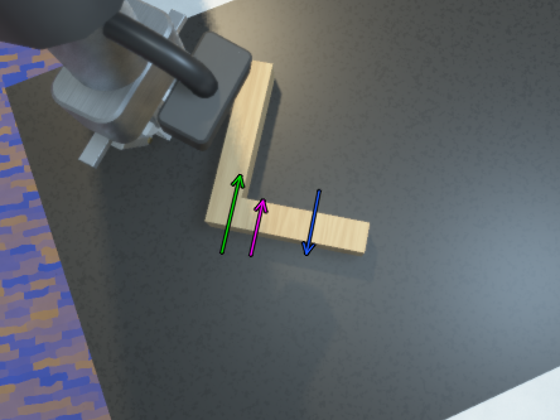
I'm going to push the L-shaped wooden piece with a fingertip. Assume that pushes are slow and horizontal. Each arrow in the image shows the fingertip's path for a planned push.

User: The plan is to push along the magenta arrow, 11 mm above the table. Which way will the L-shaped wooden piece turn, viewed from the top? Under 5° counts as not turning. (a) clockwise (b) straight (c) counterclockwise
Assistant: b
